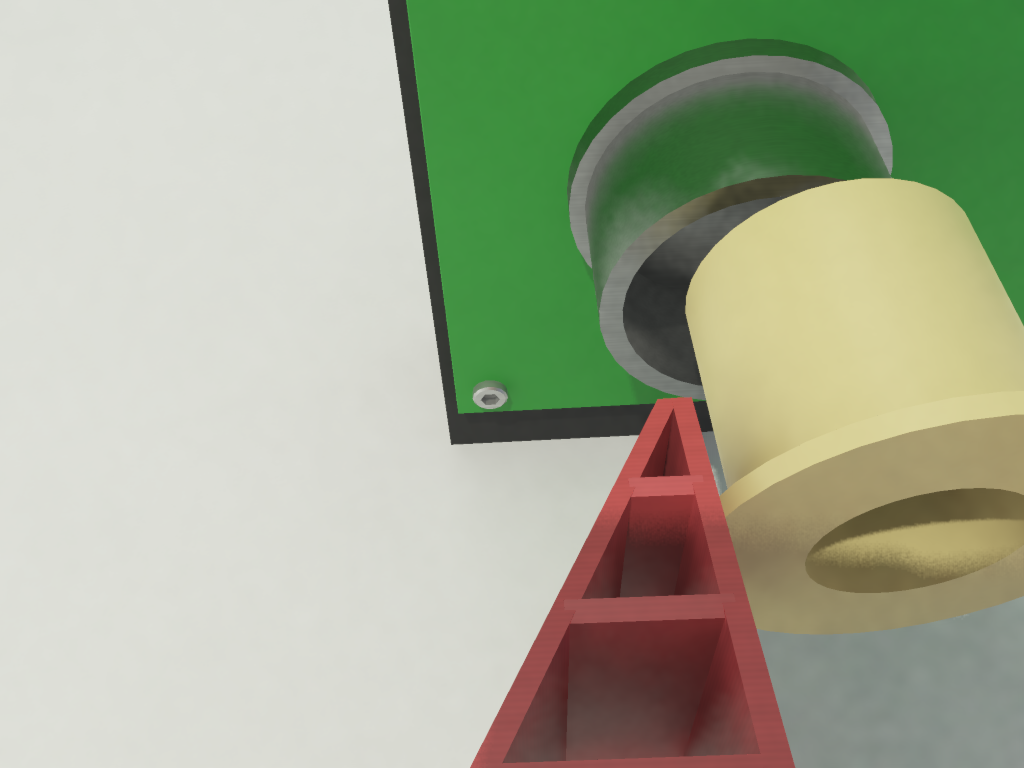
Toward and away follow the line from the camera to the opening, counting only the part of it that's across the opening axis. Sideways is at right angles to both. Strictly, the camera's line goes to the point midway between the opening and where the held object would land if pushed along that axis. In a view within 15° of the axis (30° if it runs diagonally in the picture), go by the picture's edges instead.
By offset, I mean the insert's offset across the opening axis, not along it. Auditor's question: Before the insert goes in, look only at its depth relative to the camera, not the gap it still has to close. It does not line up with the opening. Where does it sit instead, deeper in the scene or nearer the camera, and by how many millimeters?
Nearer the camera, 2.6 mm

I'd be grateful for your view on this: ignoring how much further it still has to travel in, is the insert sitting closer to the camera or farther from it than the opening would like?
closer

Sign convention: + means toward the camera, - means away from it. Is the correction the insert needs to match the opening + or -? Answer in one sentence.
The correction is -.

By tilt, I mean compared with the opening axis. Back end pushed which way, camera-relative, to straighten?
Toward the camera.

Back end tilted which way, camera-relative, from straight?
Away from the camera.

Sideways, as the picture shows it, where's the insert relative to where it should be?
Too far right

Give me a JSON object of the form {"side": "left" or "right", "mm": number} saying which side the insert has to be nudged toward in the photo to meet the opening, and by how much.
{"side": "left", "mm": 7.3}
